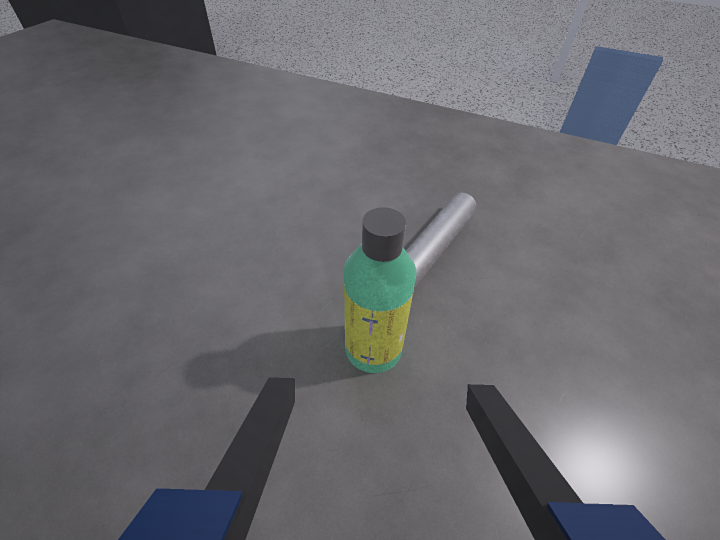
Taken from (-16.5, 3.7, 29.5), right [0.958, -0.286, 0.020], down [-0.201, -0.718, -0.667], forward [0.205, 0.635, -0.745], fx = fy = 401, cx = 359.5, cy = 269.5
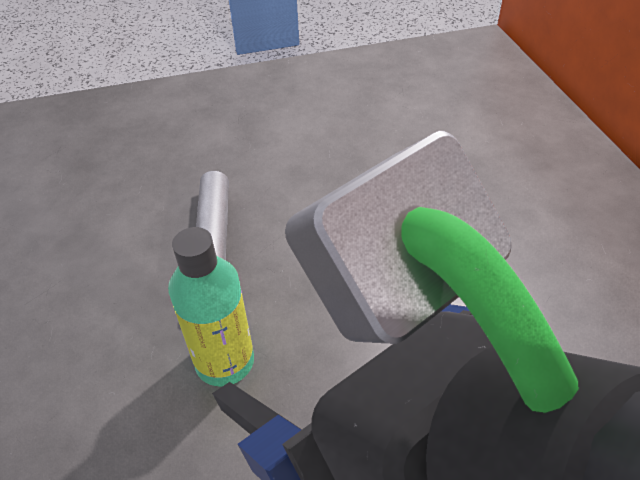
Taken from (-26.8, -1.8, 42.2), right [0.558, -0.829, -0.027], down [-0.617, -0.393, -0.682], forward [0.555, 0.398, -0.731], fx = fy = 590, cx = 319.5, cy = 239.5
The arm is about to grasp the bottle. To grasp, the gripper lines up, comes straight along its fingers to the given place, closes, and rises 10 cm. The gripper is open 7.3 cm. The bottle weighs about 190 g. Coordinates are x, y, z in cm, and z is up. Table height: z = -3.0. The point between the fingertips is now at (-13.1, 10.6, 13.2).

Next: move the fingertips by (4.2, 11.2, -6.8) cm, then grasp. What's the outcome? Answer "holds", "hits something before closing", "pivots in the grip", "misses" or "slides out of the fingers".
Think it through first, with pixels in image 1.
Open fingertips: (332, 280) and (429, 283)
Their height above the table: 9.4 cm
Way in: clear.
The fingers overlap it by 3.0 cm from their tips.
Width at the pads: 5.2 cm
Once gripped, the pads press on it head-on.
Weight: about 190 g
Center of mass: (377, 304)
The pads can hold that.
Answer: holds

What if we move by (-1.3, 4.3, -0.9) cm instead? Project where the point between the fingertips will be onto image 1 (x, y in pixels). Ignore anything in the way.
(328, 328)

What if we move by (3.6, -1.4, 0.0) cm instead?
(472, 399)

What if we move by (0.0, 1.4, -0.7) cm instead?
(369, 370)

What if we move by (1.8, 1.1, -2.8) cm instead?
(405, 387)
